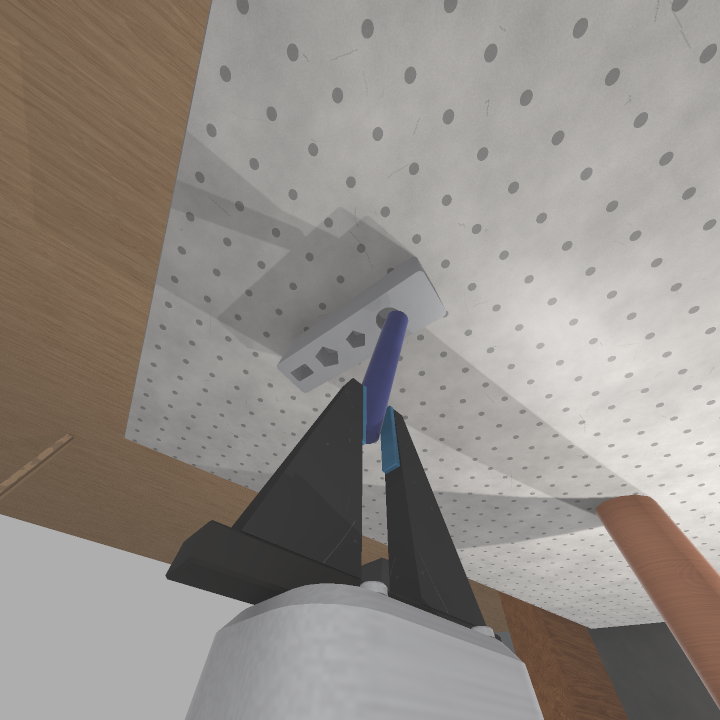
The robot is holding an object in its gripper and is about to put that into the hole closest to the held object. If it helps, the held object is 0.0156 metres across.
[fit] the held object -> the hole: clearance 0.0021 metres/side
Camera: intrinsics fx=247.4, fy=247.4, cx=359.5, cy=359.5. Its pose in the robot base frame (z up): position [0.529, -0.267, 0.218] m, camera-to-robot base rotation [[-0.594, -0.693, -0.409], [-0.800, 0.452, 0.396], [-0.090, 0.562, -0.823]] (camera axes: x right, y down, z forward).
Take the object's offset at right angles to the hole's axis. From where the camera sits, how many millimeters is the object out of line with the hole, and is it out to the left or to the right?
6.1 mm, to the right

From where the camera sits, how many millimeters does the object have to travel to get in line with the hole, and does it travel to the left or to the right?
6.1 mm, to the left

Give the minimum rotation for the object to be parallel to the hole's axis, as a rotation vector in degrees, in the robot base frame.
[14, 1, 0]

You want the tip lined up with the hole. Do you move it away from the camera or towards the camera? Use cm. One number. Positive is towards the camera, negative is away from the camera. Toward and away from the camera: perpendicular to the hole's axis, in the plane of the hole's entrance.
-0.55

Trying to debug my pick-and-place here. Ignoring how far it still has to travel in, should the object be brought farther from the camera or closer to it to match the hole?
Farther

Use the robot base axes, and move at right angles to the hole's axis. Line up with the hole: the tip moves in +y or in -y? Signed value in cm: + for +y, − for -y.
0.80

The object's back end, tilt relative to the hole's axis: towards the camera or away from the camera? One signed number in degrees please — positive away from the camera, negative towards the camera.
8

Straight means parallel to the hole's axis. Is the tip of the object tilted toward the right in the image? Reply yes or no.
yes

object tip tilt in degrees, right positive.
12

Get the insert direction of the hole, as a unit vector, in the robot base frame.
[0.00, 0.00, -1.00]

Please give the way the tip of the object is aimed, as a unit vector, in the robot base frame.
[0.01, -0.24, -0.97]
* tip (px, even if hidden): [397, 319]
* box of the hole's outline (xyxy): [375, 307, 402, 331]
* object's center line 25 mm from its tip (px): [390, 340]
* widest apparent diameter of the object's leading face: 19 px
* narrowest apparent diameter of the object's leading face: 16 px
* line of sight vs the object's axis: 34 degrees
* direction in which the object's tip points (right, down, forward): [0.27, -0.66, 0.70]
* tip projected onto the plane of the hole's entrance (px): [396, 312]
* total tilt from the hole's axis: 14 degrees
